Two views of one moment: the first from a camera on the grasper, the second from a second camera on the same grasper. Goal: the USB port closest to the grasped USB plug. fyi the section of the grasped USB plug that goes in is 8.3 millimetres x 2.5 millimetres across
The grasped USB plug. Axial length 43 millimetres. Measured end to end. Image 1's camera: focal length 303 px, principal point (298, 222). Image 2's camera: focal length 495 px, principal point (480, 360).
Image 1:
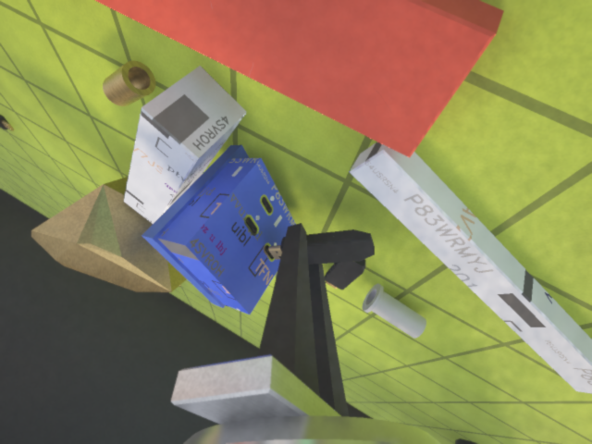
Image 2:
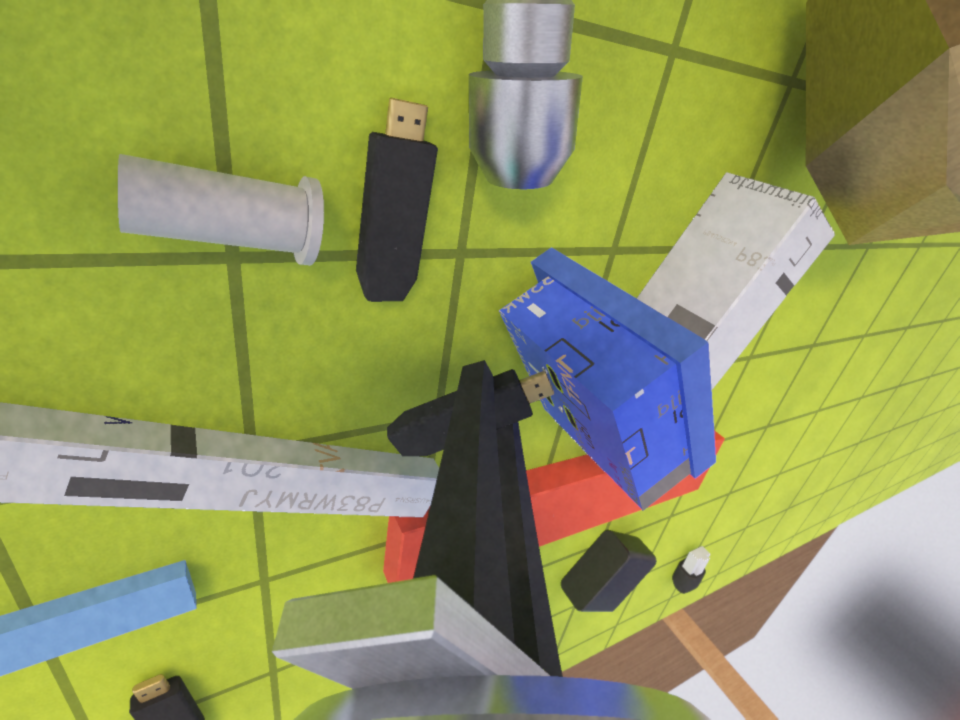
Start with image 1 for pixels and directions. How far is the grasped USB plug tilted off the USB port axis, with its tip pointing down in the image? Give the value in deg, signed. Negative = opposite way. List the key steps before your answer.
Tip at (272, 253)
30 mm back along its center line: (339, 247)
If it were straight, that would be at (332, 266)
The difference has a component of 21.0 px up in the image
At about 2.58 px/mm, that's 21.0 / 2.58 = 8.1 mm
Its rear end leans asin(8.1 / 30) = 16° that way, so its tip points down in the image
=> 16
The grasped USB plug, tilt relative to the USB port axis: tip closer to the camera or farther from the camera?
Closer
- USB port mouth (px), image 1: (269, 252)
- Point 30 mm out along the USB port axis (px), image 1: (329, 265)
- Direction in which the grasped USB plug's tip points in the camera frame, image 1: [-0.92, 0.11, 0.37]
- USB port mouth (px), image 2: (554, 378)
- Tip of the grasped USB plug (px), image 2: (550, 382)
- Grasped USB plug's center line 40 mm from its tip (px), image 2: (405, 437)
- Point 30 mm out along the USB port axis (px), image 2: (457, 449)
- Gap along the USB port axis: 1.5 mm
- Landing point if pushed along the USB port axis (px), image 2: (554, 378)
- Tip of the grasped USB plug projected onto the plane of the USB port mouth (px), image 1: (269, 252)
